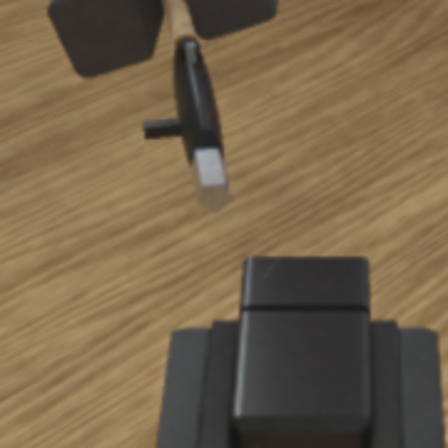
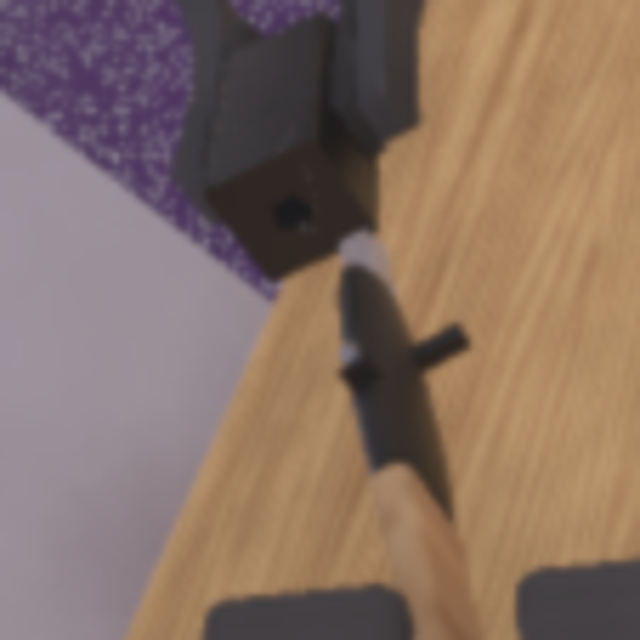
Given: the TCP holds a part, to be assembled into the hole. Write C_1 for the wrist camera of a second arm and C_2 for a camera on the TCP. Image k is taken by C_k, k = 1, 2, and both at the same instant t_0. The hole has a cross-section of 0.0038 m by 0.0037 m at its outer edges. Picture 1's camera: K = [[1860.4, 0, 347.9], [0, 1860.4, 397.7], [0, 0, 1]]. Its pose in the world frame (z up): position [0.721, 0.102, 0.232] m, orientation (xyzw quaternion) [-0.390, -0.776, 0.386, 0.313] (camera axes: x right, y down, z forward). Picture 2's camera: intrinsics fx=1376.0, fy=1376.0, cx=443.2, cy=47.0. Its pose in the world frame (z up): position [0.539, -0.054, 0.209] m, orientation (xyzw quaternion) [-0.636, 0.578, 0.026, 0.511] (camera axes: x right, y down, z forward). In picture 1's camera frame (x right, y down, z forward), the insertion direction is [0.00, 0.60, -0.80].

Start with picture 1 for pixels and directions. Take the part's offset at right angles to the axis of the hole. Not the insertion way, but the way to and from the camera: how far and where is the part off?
2 mm too close to the camera
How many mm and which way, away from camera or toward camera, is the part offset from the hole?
2 mm toward the camera.
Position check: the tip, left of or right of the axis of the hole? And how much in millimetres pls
9 mm left
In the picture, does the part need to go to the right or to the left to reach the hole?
It needs to go to the right.
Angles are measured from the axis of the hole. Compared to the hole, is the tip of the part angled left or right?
Right.
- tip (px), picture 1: (214, 197)
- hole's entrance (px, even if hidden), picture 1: (307, 310)
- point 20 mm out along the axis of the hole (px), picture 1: (310, 196)
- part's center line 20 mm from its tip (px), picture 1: (194, 100)
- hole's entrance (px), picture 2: (291, 213)
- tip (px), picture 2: (360, 250)
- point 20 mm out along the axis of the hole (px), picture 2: (273, 378)
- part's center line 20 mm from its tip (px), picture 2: (400, 431)
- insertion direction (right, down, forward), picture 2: [-0.03, -0.49, 0.87]
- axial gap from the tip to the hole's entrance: 14 mm
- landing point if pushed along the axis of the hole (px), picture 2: (364, 142)
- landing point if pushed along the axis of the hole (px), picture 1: (205, 280)
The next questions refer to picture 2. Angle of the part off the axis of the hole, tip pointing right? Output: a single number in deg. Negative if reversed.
-8
